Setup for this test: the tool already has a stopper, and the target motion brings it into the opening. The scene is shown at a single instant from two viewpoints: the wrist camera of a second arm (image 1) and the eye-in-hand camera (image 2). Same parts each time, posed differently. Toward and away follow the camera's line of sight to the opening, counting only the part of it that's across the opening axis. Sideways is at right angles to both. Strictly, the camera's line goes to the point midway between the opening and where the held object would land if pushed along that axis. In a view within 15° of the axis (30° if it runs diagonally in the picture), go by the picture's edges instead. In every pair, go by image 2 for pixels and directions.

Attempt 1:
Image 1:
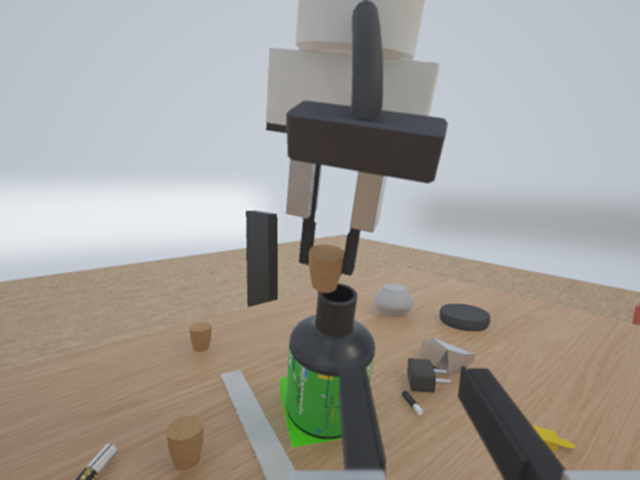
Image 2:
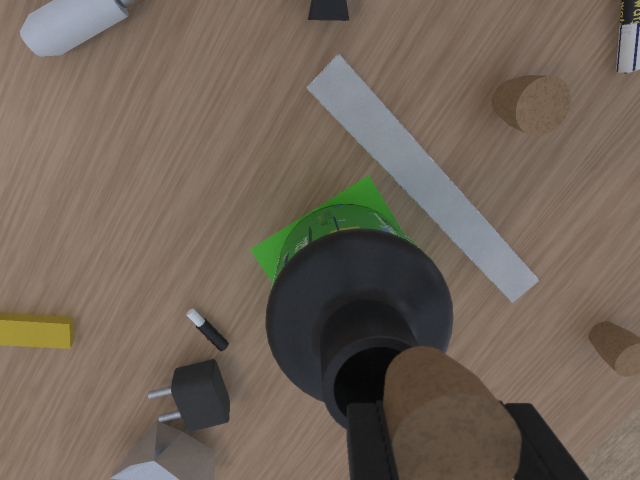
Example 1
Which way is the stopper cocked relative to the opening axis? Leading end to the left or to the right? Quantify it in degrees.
0°
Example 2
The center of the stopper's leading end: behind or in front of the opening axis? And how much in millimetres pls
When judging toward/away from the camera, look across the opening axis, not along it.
In front, 4 mm
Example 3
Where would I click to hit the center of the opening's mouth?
(378, 388)
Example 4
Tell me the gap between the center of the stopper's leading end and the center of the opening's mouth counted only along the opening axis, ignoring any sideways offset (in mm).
9 mm

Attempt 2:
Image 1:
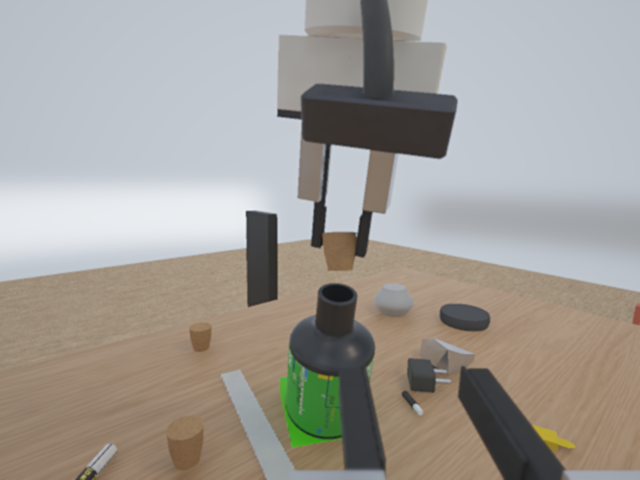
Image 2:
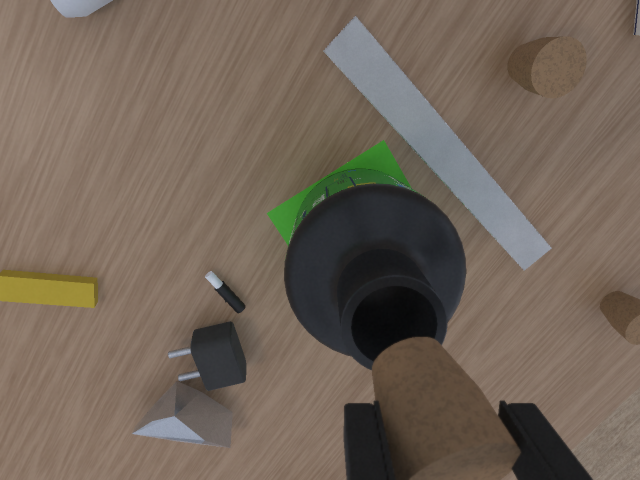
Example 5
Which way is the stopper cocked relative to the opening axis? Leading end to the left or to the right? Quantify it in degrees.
Left, 4°
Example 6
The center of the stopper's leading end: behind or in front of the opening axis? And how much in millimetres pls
0 mm
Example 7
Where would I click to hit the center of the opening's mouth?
(394, 326)
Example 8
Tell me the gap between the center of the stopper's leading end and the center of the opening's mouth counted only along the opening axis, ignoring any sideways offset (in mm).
21 mm
